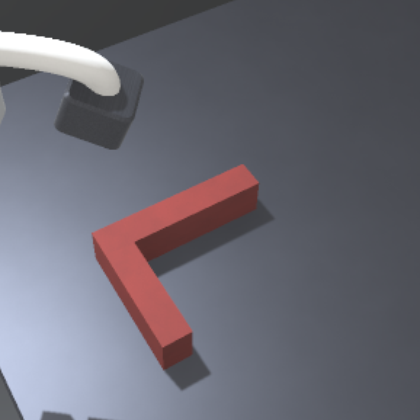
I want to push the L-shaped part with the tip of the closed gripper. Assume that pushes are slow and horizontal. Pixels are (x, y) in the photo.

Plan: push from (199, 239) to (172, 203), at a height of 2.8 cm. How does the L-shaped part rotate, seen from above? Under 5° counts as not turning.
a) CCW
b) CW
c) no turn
a
